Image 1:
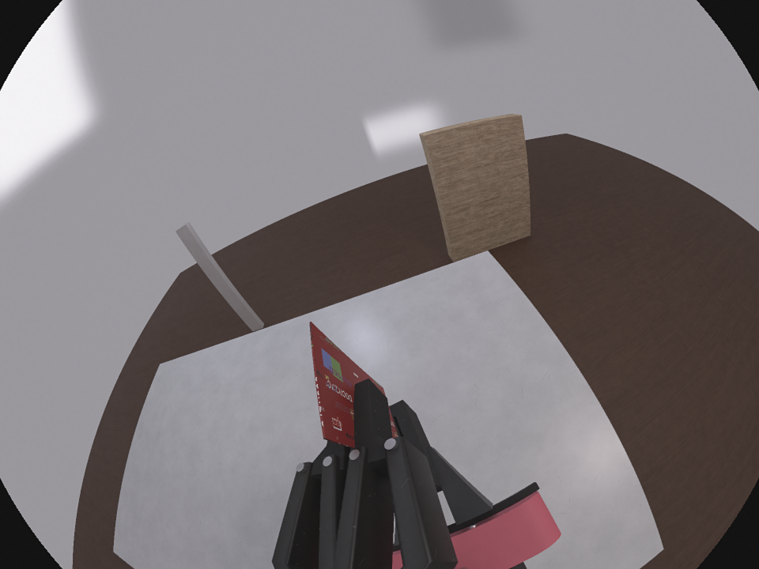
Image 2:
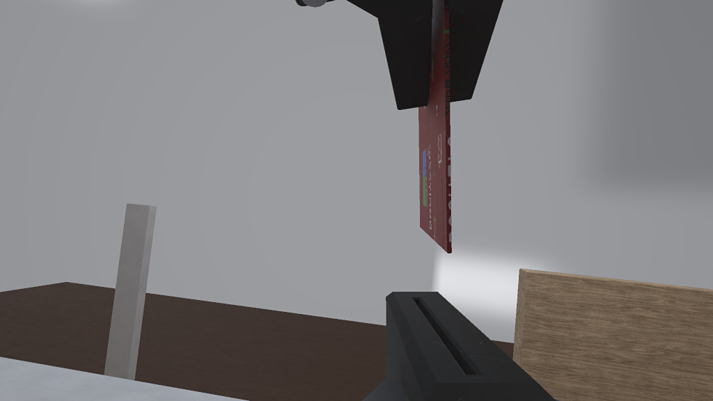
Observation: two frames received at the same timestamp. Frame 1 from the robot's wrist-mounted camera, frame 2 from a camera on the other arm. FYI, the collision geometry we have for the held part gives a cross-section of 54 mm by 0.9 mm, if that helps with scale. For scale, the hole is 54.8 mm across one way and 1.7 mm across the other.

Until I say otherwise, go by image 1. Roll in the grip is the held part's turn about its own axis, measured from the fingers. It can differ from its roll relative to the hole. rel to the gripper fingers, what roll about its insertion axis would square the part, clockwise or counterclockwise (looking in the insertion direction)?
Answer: clockwise
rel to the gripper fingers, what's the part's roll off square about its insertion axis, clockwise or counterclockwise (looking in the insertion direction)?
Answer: counterclockwise
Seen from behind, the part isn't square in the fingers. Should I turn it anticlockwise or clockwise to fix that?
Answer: clockwise
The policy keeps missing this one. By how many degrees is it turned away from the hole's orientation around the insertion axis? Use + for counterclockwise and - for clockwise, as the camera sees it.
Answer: -4°
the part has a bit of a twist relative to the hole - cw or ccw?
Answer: cw
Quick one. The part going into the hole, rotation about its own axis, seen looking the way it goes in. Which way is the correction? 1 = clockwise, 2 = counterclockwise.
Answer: 2
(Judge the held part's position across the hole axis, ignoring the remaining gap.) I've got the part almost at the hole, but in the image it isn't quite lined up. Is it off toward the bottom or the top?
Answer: top
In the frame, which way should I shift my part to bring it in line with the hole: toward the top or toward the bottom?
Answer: bottom
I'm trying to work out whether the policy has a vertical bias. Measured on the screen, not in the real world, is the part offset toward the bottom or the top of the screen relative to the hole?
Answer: Top
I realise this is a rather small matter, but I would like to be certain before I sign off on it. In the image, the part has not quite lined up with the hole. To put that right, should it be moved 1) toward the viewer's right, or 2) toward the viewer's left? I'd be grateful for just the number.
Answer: 1
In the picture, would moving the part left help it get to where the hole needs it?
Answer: No
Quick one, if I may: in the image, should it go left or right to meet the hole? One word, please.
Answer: right
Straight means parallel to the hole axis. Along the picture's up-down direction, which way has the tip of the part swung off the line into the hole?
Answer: Upward
